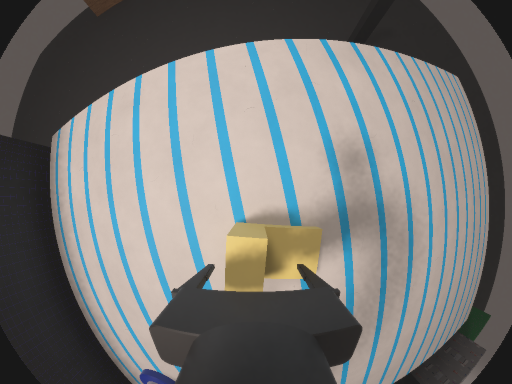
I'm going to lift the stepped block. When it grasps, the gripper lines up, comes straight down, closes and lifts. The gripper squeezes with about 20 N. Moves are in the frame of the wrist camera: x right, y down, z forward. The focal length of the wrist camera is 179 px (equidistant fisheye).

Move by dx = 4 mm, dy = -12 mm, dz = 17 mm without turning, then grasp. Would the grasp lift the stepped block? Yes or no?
Yes
